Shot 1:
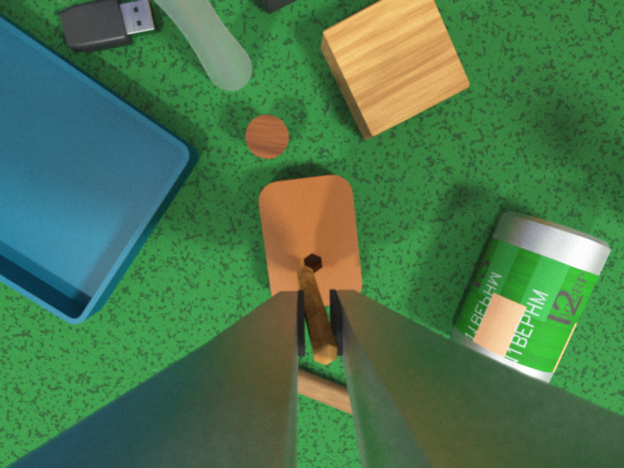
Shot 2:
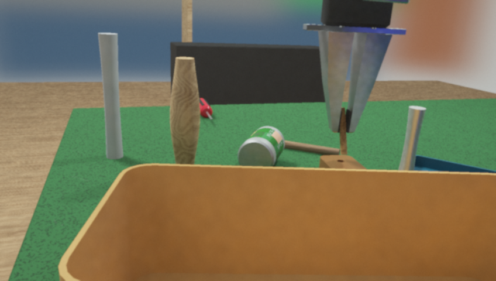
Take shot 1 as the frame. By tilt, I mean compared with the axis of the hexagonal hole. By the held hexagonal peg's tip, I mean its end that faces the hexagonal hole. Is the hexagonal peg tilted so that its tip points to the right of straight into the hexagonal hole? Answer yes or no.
no
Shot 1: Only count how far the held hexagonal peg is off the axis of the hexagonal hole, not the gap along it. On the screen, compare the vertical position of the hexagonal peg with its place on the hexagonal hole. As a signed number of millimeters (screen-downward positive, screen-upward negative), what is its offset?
+2.7 mm
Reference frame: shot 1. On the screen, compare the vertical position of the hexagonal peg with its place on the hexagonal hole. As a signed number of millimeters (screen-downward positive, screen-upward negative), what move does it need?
-2.7 mm
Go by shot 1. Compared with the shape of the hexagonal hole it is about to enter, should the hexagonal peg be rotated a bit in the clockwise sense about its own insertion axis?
No
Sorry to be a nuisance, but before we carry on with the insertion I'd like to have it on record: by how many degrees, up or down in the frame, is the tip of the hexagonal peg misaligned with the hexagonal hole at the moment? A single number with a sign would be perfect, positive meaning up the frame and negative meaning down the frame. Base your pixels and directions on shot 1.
+12°
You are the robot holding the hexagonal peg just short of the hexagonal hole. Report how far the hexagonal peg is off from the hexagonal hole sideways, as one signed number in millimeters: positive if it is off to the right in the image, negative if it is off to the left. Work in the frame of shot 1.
-3.8 mm
